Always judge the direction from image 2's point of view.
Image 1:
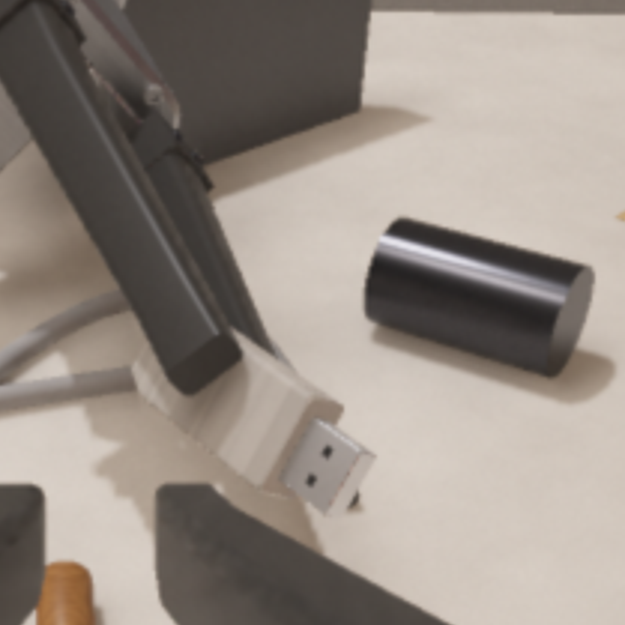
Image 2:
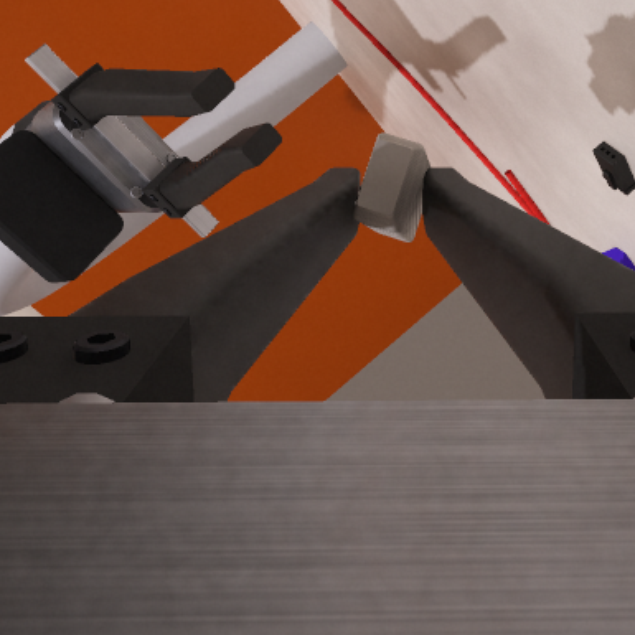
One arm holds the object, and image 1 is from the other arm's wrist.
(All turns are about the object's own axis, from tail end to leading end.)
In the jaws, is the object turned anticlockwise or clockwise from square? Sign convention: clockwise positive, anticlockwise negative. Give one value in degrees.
18
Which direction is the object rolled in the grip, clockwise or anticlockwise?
Clockwise
